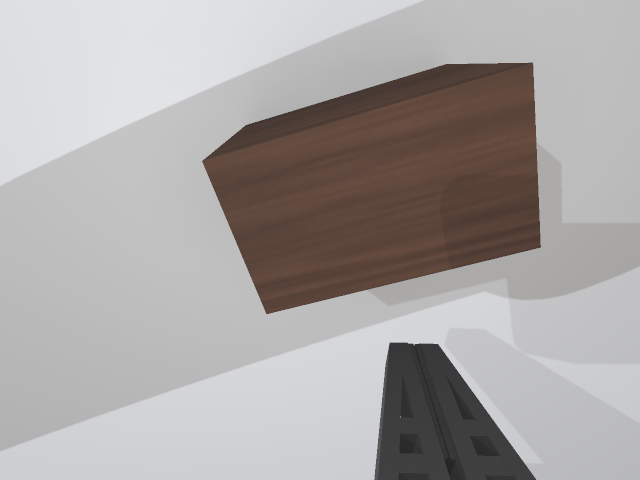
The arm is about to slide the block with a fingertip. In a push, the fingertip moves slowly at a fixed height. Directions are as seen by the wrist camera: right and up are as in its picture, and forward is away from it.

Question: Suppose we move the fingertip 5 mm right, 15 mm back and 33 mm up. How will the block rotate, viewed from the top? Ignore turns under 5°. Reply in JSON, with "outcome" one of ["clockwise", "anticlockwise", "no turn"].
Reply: {"outcome": "anticlockwise"}
